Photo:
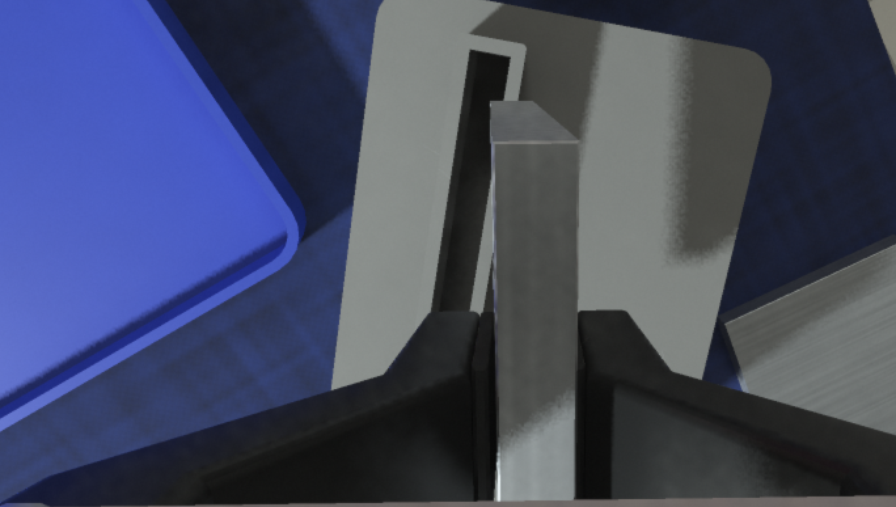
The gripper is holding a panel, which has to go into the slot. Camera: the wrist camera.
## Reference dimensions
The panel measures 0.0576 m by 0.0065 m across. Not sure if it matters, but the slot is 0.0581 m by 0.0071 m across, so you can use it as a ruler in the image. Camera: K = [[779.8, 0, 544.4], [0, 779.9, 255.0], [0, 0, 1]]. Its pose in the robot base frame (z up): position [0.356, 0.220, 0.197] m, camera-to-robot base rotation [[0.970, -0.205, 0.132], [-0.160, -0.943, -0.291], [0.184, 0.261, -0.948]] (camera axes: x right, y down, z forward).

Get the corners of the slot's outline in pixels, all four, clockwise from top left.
[469, 49], [510, 56], [459, 372], [422, 366]
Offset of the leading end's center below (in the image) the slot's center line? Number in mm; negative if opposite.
7.5
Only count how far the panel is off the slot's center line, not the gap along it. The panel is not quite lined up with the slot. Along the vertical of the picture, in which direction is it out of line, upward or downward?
Downward
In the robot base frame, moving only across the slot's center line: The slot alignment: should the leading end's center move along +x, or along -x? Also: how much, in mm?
7.4 mm -x
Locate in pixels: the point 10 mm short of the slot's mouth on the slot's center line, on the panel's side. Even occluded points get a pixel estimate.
[460, 230]
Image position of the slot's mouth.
[464, 218]
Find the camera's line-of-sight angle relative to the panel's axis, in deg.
16
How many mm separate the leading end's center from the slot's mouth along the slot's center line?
Unclear when looking along the axis: roughly 11 to 26 mm. A side view would help.
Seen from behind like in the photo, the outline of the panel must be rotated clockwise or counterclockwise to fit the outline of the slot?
clockwise
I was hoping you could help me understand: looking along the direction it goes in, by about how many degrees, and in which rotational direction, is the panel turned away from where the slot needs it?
10° counterclockwise
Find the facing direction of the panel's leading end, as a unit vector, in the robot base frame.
[0.11, -0.05, -0.99]
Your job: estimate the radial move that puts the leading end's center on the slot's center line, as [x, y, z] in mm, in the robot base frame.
[-7.4, 8.8, -1.6]
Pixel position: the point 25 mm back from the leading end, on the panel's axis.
[519, 332]
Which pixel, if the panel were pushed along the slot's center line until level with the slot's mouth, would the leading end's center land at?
[514, 259]
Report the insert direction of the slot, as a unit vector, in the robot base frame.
[0.15, -0.05, -0.99]
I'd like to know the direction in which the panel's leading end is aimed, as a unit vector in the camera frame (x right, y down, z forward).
[-0.07, -0.24, 0.97]
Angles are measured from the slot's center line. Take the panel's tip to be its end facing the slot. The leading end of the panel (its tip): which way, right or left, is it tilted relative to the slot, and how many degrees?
Left, 3°
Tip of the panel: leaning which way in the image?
Left
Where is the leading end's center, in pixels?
[513, 281]
